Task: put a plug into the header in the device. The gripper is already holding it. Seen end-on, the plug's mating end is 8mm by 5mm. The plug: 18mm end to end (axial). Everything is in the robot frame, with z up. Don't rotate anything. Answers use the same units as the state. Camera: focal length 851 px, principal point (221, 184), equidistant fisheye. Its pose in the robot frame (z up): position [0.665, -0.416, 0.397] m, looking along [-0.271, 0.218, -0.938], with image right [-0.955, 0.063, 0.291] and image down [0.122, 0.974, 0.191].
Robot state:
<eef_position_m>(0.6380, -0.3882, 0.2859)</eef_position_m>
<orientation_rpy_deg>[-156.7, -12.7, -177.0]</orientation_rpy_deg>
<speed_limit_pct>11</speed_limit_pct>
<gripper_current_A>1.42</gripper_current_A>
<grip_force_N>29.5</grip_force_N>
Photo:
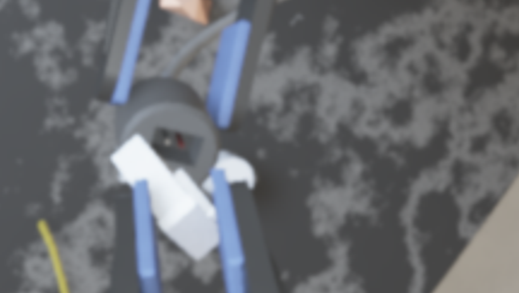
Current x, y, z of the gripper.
(0.6380, -0.3882, 0.2859)
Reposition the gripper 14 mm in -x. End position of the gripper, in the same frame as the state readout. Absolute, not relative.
(0.6240, -0.3882, 0.2859)
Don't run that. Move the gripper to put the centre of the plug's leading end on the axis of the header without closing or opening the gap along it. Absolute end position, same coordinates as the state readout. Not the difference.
(0.6307, -0.3841, 0.2860)
